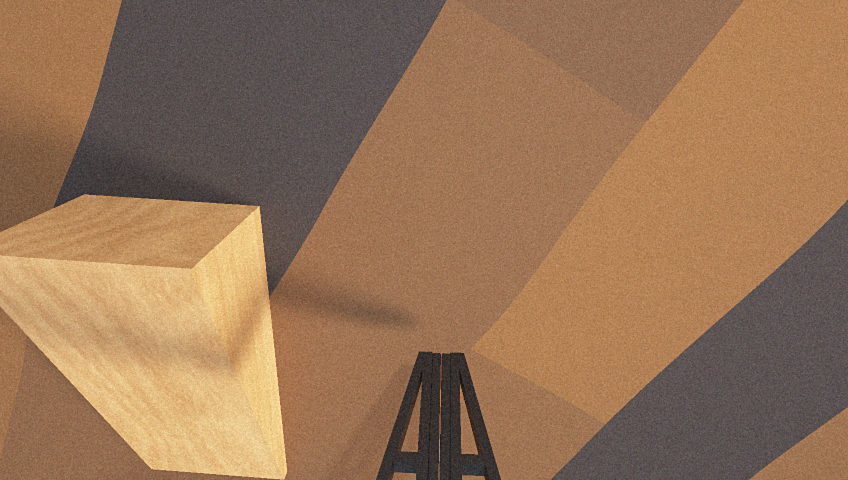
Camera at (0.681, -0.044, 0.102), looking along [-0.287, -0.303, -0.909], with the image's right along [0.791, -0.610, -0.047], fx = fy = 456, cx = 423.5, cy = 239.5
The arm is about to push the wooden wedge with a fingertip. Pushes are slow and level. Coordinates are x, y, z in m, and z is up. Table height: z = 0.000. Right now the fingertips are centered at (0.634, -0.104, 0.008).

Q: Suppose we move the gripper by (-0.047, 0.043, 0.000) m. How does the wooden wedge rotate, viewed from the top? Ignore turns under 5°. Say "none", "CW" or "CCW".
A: none

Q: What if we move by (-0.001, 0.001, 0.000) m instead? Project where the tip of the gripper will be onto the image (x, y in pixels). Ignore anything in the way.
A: (434, 357)

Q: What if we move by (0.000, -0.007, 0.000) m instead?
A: (456, 374)

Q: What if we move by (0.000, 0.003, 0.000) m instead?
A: (433, 348)
